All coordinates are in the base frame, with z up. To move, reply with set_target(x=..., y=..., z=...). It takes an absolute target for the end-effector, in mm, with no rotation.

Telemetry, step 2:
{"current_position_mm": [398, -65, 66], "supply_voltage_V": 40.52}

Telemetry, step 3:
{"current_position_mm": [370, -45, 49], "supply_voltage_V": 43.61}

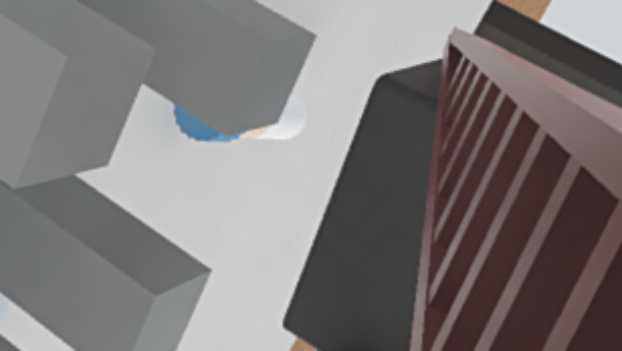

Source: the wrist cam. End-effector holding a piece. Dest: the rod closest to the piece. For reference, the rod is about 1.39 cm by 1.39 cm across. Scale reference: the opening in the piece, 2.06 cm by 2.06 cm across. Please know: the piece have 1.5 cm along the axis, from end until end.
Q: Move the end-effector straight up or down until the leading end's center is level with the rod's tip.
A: set_target(x=370, y=-45, z=31)

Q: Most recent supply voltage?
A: 43.61 V

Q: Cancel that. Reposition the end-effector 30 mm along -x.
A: set_target(x=340, y=-45, z=49)

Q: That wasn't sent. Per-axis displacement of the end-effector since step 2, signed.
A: [-28, 20, -17]
